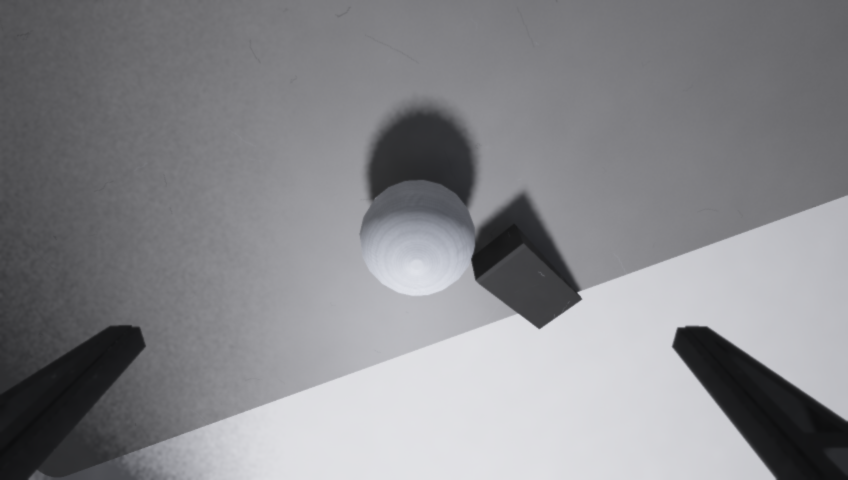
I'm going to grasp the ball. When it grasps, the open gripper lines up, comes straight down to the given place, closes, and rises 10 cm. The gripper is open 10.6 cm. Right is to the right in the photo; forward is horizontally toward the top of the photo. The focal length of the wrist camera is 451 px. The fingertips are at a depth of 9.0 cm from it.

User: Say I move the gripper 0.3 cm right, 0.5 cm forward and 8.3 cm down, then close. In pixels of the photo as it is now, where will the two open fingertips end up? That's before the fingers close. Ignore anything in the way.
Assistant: (277, 183) and (569, 184)

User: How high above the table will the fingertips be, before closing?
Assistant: 2.2 cm

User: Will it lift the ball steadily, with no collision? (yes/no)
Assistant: no
